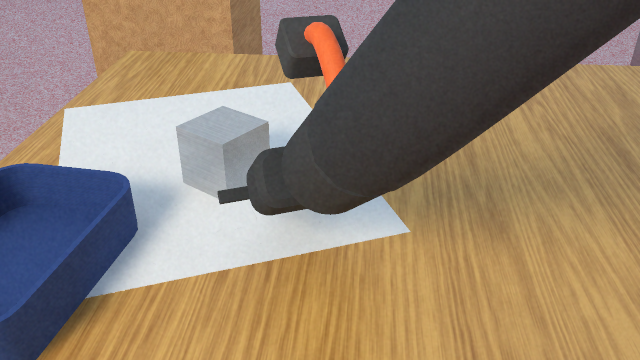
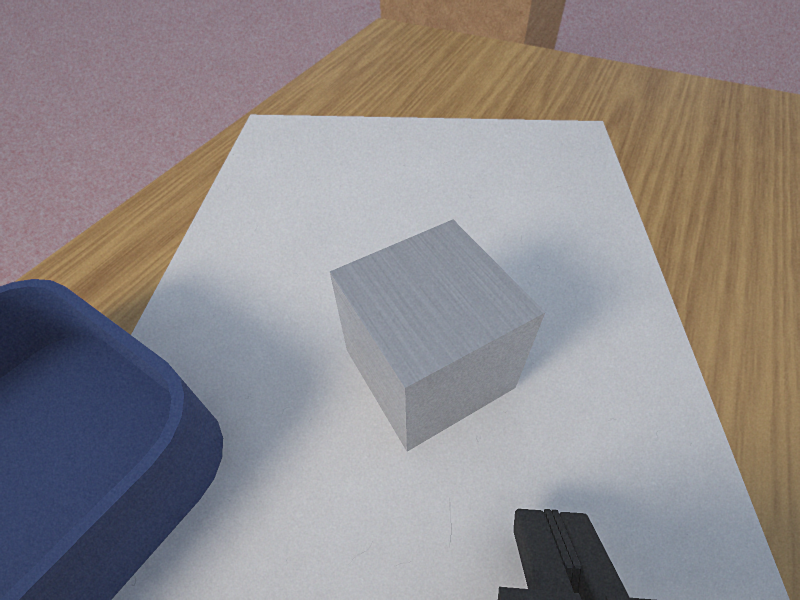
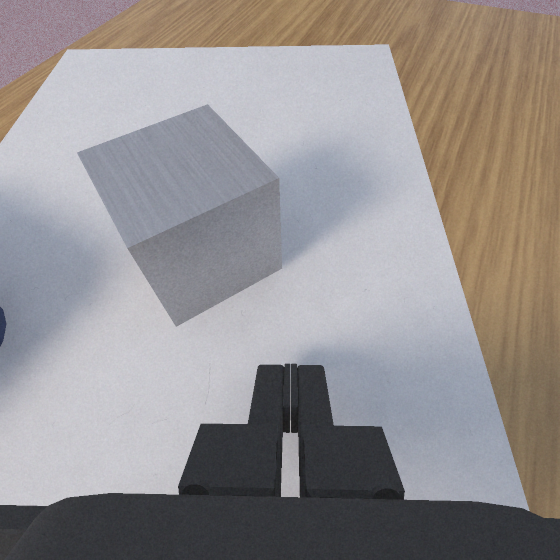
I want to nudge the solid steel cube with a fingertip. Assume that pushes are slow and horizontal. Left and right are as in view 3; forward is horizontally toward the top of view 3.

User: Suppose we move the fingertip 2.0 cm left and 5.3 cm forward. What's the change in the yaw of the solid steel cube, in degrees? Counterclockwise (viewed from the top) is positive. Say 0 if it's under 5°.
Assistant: 7
